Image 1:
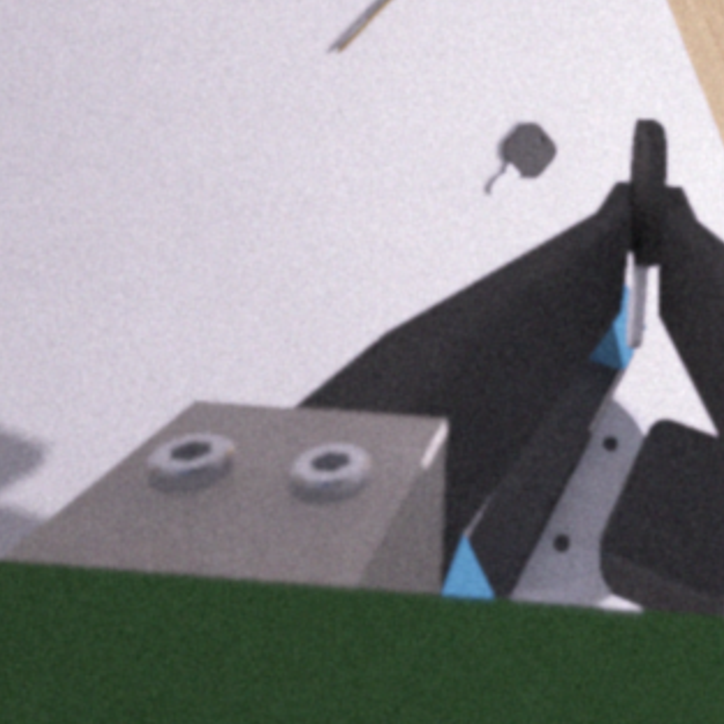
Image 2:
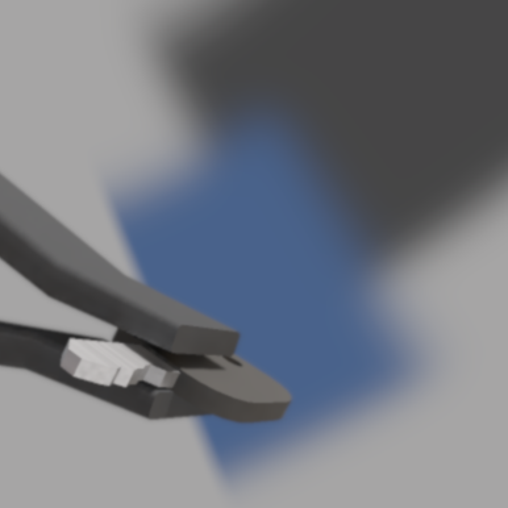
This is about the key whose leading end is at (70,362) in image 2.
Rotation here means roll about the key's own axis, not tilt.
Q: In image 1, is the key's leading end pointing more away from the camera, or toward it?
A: away
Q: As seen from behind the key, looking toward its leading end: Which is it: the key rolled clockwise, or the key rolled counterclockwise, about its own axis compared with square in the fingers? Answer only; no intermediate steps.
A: counterclockwise
